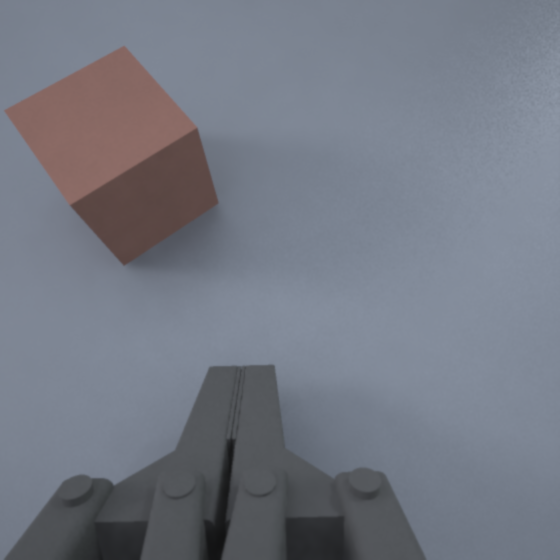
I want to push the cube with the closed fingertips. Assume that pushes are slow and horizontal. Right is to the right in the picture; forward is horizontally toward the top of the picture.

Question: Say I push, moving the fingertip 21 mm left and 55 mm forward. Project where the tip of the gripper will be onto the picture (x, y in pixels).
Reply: (173, 190)

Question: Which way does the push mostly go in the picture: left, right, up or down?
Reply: up

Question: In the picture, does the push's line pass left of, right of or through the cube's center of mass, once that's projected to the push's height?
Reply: Right of it

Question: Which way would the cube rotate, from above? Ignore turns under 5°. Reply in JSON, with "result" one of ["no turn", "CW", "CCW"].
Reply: {"result": "CCW"}

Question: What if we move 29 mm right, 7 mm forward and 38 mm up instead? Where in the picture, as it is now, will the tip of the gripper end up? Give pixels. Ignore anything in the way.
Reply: (404, 318)

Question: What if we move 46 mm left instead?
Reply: (48, 395)
